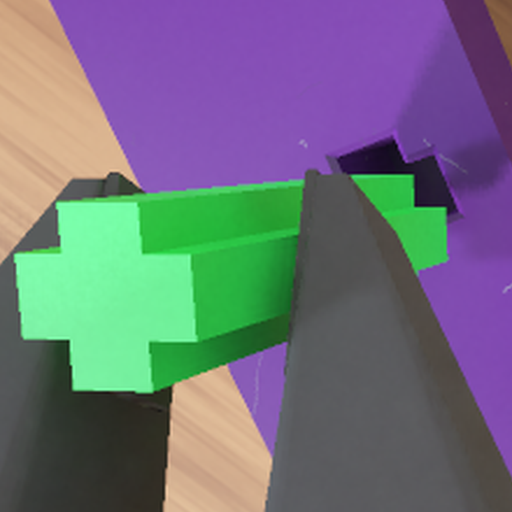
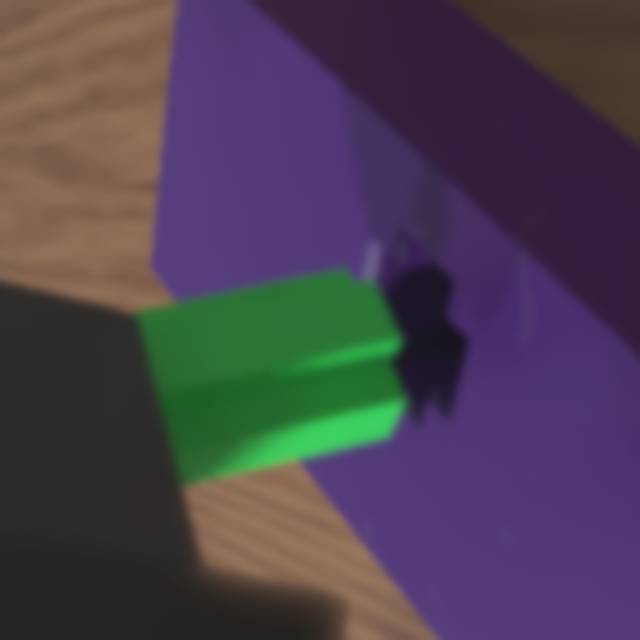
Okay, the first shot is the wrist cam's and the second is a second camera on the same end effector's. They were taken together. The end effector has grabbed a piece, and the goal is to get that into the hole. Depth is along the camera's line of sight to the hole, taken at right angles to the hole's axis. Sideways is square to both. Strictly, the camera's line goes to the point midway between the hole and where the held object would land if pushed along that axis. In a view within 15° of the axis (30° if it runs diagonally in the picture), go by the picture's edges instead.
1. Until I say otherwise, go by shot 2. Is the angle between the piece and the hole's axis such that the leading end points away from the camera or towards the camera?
Towards
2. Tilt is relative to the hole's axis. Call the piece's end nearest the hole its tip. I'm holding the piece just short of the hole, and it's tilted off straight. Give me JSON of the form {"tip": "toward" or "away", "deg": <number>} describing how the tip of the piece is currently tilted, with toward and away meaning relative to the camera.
{"tip": "toward", "deg": 7}
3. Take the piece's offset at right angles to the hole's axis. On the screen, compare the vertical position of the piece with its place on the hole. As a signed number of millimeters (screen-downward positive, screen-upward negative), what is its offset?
+1 mm
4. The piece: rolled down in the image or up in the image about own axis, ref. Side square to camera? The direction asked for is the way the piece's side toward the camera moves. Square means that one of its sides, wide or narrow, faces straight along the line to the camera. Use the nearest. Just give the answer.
Up
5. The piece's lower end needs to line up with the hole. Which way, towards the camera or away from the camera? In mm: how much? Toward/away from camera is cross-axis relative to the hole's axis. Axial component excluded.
Away, 3 mm
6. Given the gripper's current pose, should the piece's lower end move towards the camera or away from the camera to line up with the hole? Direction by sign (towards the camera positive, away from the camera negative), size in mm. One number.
-3
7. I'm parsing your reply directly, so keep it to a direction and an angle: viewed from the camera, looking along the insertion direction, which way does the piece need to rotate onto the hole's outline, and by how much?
counterclockwise 20°
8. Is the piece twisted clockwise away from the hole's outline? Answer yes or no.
Yes
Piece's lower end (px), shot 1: (389, 233)
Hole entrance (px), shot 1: (388, 205)
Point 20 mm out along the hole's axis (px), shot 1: (324, 232)
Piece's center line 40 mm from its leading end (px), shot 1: (172, 282)
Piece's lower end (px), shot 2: (366, 351)
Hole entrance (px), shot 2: (409, 328)
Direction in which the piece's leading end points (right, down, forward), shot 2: [0.87, -0.22, 0.45]
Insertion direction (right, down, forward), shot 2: [0.80, -0.23, 0.55]
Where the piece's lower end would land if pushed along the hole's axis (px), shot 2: (429, 336)
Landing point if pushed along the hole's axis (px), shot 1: (407, 224)
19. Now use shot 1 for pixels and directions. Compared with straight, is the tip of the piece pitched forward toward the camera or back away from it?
The tip is pitched forward toward the camera.
